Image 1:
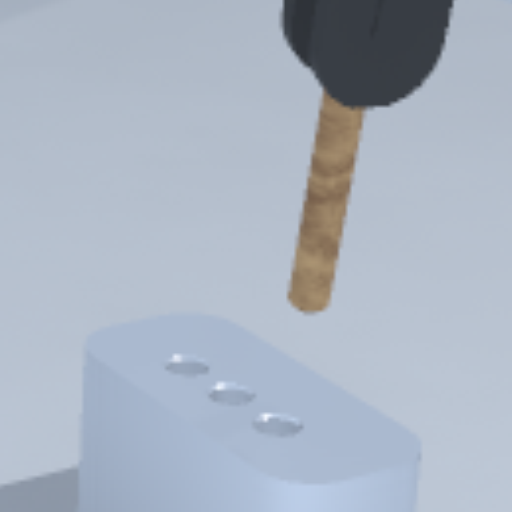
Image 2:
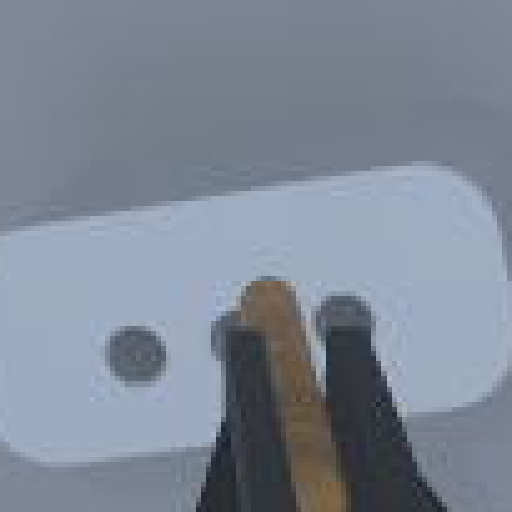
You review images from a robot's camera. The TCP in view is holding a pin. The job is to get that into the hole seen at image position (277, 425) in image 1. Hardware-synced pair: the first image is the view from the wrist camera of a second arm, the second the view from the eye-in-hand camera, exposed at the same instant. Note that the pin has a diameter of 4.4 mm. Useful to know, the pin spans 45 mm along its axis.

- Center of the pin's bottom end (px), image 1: (307, 304)
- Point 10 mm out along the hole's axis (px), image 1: (284, 336)
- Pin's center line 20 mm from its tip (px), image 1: (336, 140)
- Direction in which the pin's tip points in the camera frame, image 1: [-0.13, 0.85, 0.51]
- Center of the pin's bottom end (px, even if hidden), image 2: (268, 303)
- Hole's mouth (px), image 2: (343, 325)
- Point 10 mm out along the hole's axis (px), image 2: (323, 358)
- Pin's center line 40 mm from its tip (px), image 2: (306, 481)
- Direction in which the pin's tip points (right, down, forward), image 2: [-0.05, -0.24, 0.97]
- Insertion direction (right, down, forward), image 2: [0.18, -0.21, 0.96]
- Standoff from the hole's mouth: 11.5 mm
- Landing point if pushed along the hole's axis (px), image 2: (294, 267)
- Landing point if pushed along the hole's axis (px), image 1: (300, 404)
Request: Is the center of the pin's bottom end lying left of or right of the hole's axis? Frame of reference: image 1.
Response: Right
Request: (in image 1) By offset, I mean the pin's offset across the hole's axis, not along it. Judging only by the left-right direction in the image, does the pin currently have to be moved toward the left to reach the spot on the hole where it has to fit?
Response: Yes
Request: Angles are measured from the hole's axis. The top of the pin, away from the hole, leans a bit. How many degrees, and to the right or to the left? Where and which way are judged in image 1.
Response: 4.6° to the right
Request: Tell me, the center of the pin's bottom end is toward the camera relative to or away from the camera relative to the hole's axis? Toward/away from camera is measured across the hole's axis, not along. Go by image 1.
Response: Away
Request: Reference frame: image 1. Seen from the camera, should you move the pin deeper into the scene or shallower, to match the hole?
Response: Shallower
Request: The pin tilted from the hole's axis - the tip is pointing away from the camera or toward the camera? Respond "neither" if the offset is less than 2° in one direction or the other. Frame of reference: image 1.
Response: Away
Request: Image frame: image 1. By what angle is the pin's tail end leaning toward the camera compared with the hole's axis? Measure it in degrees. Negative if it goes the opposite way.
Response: +12.6
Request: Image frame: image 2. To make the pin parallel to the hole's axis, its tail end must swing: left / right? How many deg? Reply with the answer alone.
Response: Left, 13.3°
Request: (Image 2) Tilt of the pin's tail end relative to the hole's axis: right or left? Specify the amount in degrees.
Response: Right, 13.3°
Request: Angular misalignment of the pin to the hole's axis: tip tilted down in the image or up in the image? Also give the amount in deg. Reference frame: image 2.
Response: Up, 1.4°
